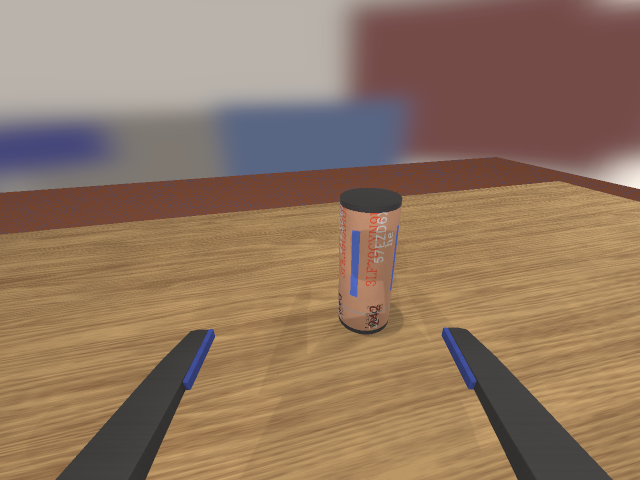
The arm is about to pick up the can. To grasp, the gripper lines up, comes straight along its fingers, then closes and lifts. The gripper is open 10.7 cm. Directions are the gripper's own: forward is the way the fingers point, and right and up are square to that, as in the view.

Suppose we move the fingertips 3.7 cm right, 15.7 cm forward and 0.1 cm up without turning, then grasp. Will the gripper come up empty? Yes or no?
No

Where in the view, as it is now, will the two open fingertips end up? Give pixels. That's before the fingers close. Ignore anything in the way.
(309, 211) and (419, 209)

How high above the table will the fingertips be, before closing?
11.2 cm

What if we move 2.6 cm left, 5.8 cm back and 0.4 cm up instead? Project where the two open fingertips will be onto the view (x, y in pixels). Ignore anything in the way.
(48, 475) and (428, 477)

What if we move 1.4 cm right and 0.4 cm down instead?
(245, 338) and (470, 337)

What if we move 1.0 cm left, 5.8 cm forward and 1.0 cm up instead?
(228, 253) and (394, 251)

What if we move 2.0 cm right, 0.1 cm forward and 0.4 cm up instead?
(256, 323) and (486, 322)
